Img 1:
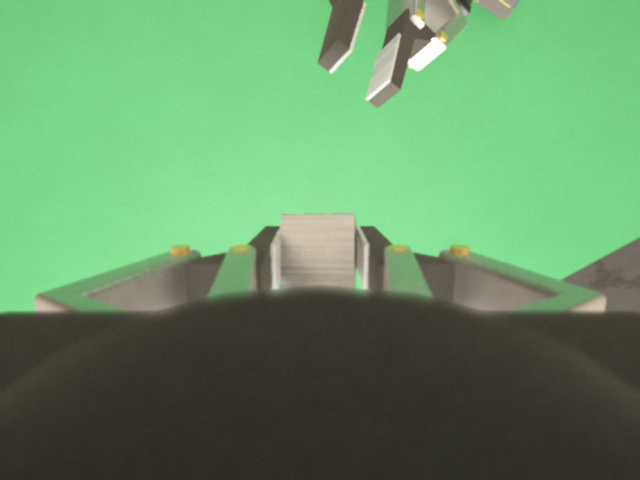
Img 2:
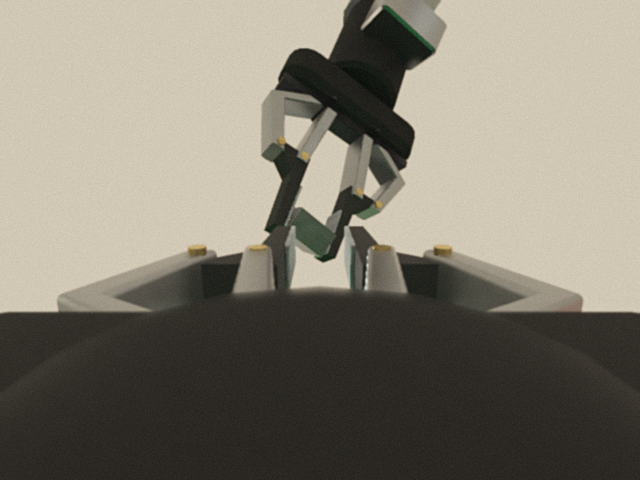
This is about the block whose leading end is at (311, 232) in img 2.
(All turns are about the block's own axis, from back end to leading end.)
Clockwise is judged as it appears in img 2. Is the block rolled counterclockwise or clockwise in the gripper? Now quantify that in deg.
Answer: Clockwise, 8 degrees

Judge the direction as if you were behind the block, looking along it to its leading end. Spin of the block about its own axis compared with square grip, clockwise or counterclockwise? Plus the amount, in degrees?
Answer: Counterclockwise, 8 degrees

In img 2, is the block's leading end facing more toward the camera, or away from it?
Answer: Toward
